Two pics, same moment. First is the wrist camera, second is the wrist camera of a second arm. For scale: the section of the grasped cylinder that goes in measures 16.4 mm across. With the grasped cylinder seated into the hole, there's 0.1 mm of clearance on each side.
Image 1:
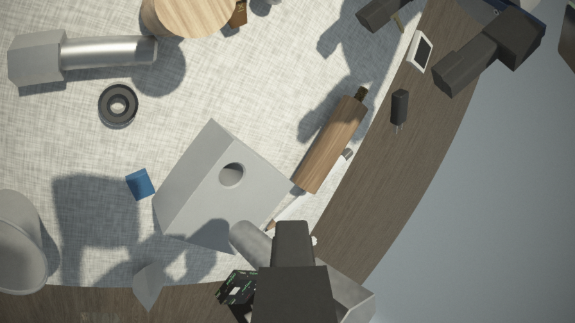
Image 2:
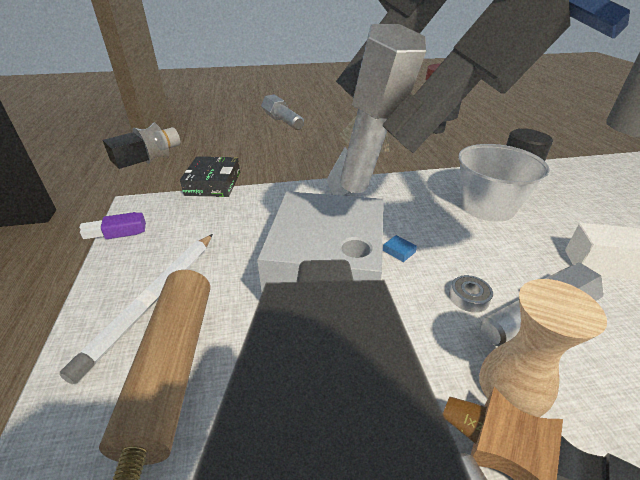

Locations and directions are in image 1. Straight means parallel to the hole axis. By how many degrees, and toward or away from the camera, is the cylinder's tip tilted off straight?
14 degrees, away from the camera.

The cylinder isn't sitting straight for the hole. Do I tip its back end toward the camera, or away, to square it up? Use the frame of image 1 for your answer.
Away

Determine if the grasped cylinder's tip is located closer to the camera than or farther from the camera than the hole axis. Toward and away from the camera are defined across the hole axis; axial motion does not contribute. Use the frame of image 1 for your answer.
Farther

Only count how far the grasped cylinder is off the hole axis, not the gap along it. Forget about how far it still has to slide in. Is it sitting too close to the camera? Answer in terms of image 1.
No
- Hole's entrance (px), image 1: [232, 175]
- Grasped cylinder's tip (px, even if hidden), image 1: [240, 232]
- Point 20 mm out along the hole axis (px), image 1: [247, 194]
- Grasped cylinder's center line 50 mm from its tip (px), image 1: [296, 282]
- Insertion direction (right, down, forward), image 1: [-0.58, -0.46, 0.68]
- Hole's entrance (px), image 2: [356, 247]
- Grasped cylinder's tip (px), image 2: [353, 185]
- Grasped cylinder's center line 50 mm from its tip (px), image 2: [376, 106]
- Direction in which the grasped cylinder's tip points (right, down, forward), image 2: [-0.15, 0.62, 0.77]
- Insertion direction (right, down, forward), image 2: [0.00, 0.79, 0.62]
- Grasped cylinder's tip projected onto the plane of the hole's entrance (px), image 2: [350, 227]
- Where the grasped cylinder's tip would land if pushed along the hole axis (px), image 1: [219, 201]

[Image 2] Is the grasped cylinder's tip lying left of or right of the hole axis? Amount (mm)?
Left, 4.2 mm
